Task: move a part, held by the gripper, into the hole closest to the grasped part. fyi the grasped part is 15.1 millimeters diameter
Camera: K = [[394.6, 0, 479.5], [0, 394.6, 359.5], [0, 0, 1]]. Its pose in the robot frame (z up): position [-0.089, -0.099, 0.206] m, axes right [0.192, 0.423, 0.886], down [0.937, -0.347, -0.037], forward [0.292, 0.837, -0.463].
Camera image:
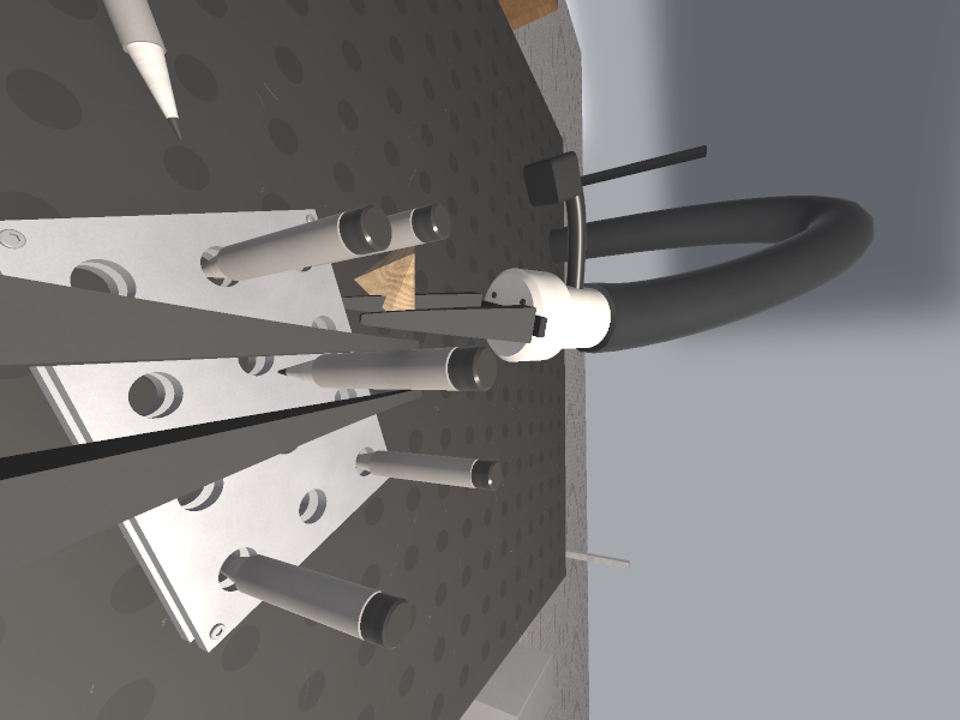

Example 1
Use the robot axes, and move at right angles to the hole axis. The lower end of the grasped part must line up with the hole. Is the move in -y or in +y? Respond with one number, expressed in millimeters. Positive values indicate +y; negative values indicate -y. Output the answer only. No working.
-4.0
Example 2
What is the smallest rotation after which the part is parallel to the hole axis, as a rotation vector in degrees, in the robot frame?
[-3, 1, 0]
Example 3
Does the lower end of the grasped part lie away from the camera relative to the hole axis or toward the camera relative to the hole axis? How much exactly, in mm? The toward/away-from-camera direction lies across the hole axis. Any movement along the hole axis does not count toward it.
away, 6.7 mm
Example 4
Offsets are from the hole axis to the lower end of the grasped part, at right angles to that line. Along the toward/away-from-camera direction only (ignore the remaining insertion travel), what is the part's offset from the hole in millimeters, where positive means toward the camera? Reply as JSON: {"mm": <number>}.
{"mm": -6.7}
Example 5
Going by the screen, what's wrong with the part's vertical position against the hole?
It's low
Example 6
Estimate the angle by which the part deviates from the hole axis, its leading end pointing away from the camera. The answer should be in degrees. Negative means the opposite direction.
3.4
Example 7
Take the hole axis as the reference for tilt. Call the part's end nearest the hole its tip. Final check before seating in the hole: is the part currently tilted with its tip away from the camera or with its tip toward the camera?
It is tilted with its tip 3.4° away from the camera.
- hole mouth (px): (256, 357)
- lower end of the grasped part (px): (279, 371)
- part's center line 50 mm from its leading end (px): (350, 370)
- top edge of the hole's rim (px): (255, 338)
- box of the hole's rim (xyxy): [237, 338, 274, 375]
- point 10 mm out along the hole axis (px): (270, 356)
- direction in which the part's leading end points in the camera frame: [-0.86, 0.03, 0.51]
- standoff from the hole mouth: 6.3 mm
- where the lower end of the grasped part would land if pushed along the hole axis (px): (270, 372)
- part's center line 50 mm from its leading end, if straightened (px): (355, 369)
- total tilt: 3.4°
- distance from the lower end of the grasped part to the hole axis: 10.1 mm
